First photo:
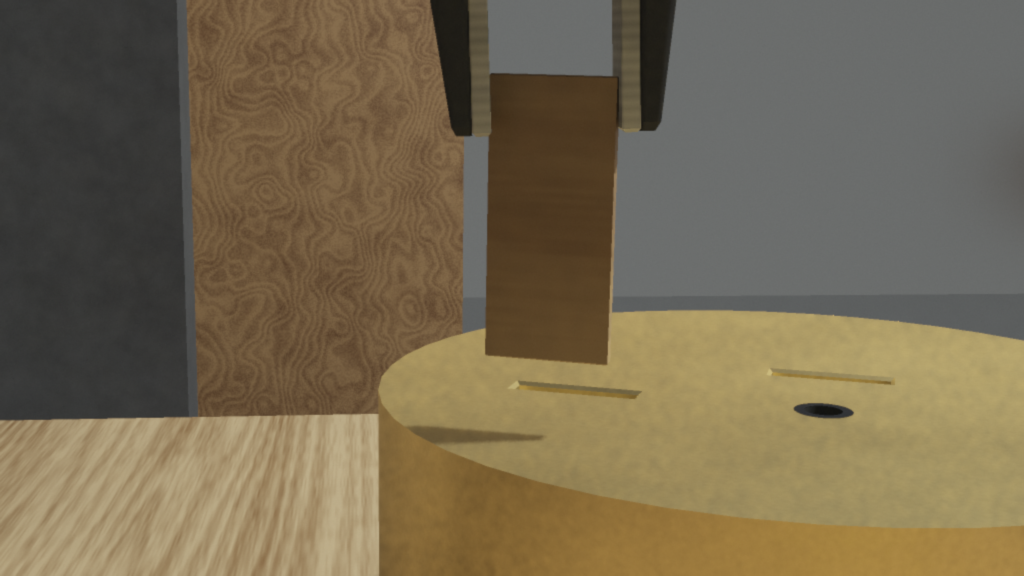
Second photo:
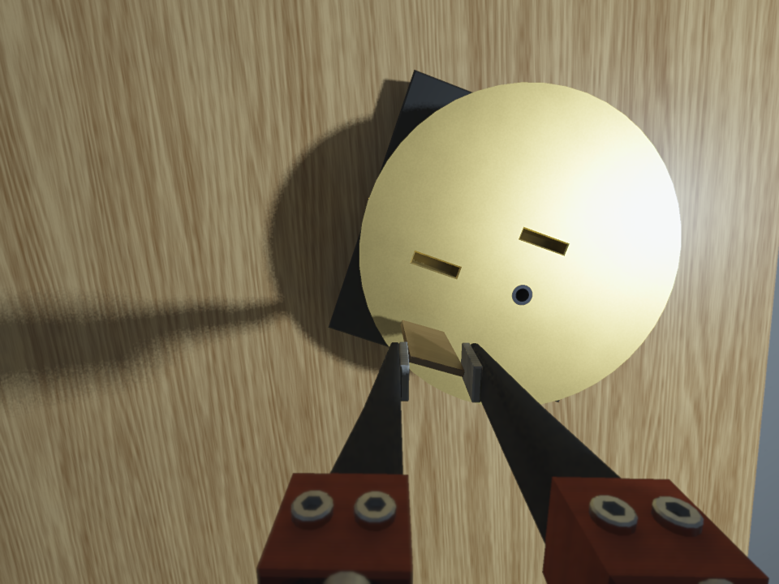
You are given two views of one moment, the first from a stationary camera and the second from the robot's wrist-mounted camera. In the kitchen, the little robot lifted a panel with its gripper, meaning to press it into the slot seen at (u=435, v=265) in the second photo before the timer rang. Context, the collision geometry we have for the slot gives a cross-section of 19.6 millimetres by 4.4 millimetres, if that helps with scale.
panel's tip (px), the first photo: (547, 359)
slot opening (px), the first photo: (574, 389)
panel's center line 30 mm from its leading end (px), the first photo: (552, 143)
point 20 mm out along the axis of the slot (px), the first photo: (577, 265)
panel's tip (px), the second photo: (422, 328)
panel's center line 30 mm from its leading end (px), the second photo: (432, 355)
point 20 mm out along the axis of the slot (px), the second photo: (443, 271)
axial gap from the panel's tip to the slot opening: 10 mm
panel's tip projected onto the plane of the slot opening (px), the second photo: (419, 321)
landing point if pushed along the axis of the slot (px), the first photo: (545, 431)
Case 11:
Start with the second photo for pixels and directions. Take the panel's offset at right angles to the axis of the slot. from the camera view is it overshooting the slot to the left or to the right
to the left
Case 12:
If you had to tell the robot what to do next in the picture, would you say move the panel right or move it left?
I'd say move it right.
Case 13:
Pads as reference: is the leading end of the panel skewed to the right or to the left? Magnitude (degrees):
left, 3°
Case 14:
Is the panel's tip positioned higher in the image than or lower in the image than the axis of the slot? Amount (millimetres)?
lower, 24 mm
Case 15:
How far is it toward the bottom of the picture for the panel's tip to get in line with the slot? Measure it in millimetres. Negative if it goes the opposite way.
-24
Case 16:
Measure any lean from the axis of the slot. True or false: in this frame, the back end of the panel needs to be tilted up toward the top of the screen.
True
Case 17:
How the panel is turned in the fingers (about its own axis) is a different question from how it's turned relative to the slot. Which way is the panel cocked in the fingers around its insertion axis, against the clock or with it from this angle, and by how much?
With the clock, 16°
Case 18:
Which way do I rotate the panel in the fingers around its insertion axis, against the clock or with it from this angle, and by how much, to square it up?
Against the clock, 16°
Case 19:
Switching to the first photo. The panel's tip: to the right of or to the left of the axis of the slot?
left
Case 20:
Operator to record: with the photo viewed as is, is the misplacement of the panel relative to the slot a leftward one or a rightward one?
Leftward
